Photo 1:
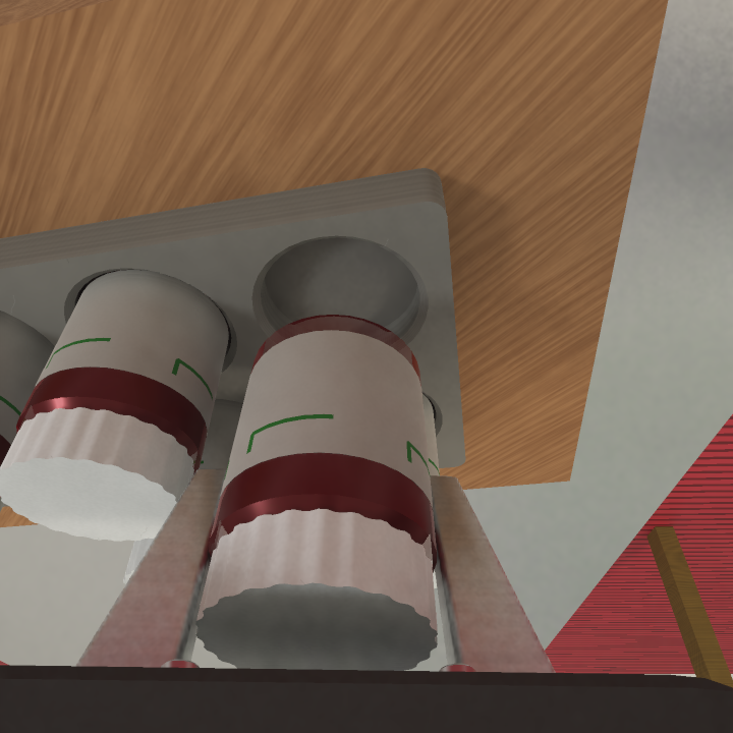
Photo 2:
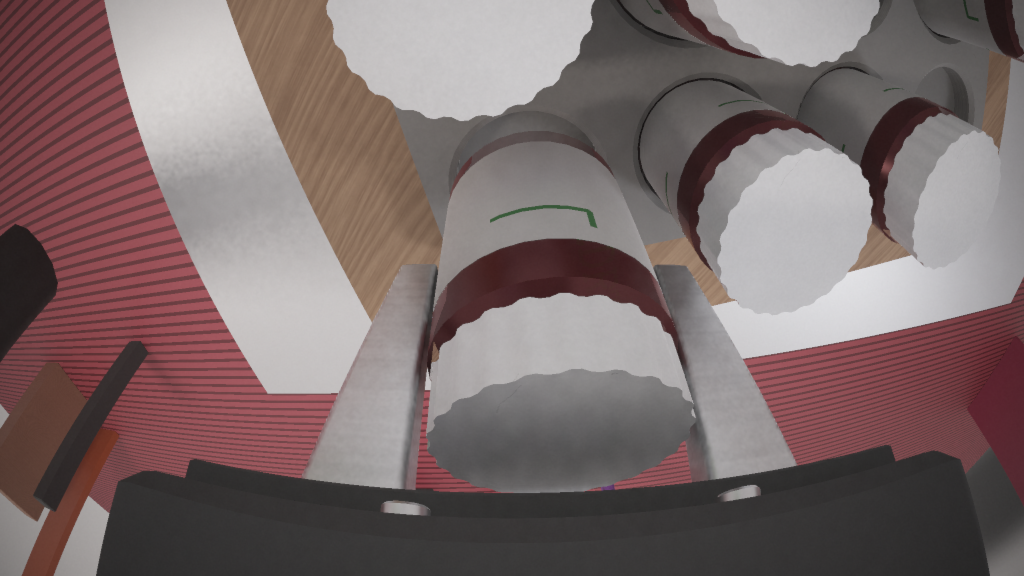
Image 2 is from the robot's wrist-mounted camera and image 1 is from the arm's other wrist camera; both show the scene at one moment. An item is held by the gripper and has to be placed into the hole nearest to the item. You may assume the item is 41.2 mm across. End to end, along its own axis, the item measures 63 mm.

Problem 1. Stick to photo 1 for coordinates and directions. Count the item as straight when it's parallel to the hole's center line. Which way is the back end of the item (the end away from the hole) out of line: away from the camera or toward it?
Toward it
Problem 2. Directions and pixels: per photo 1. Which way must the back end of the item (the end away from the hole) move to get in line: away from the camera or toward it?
Away from the camera
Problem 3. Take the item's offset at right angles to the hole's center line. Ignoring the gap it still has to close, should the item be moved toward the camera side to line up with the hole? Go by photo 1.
Yes
